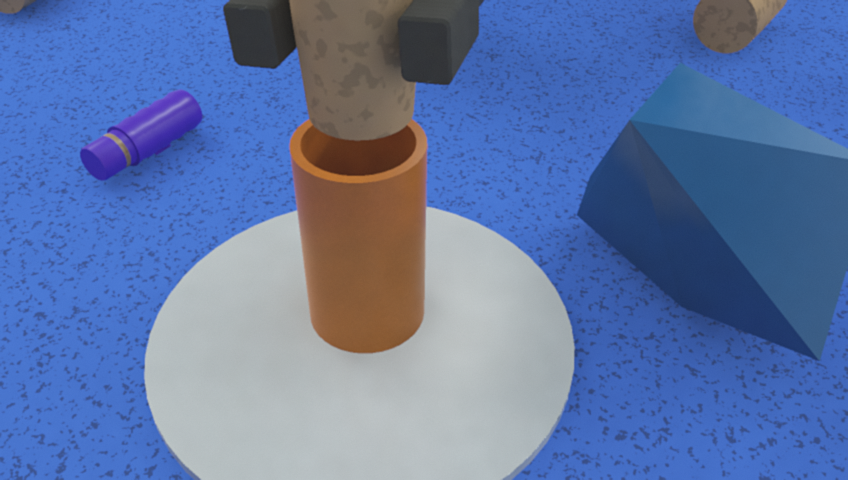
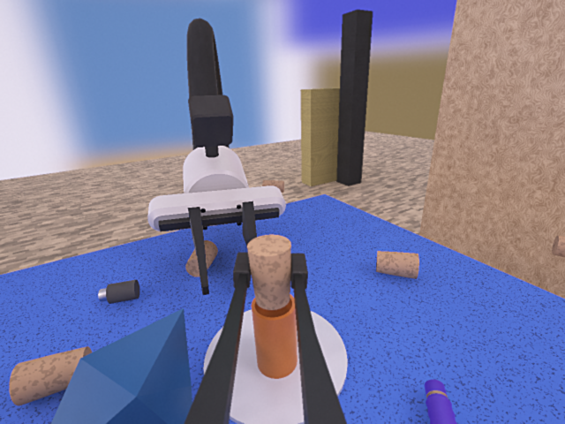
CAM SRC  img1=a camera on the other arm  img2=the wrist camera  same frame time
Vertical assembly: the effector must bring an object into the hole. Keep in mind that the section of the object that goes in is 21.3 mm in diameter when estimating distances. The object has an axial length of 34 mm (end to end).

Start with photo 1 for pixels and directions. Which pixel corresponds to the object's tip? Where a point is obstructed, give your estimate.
[361, 111]
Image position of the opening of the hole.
[358, 141]
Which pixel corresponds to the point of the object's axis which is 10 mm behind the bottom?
[358, 61]
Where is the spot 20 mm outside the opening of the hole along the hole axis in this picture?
[353, 42]
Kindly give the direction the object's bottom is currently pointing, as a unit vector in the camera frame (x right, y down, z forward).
[-0.01, 0.76, 0.66]
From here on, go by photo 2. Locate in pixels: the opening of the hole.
[273, 303]
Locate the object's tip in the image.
[272, 298]
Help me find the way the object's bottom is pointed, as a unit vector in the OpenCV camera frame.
[0.04, 0.92, 0.39]
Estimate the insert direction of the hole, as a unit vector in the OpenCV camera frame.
[0.04, 0.92, 0.39]
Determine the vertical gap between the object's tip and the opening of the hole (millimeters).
6
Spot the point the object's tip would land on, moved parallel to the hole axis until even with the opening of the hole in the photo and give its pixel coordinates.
[273, 305]
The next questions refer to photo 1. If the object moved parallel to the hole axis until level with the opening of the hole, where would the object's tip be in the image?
[362, 137]
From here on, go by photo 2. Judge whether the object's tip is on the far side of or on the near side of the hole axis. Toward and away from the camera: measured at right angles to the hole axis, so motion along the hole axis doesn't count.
Near side
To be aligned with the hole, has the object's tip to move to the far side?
Yes
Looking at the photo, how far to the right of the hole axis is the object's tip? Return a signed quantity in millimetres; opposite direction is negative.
0
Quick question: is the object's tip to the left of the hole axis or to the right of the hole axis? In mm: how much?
0 mm
